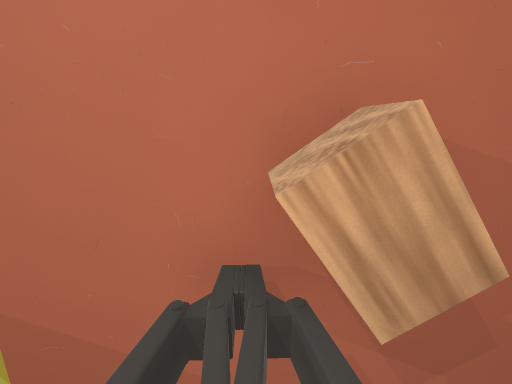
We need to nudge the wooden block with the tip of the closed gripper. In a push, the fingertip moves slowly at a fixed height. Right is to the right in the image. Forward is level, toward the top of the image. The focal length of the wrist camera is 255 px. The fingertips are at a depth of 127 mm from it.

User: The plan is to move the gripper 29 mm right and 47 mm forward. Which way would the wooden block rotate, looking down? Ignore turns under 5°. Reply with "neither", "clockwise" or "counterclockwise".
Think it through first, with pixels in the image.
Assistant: The push goes from (241, 282) to (304, 190).
In the image, it goes mostly up.
The center of mass is at (370, 216). Projected to the push's height, it's at (359, 207).
The push's line passes left of the center of mass.
Pushing up, left of the center of mass, turns it clockwise.
Answer: clockwise

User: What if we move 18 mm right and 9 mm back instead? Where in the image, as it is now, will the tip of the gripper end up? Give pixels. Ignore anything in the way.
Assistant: (277, 296)

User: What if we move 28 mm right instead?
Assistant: (296, 281)

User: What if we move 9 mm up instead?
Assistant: (240, 293)
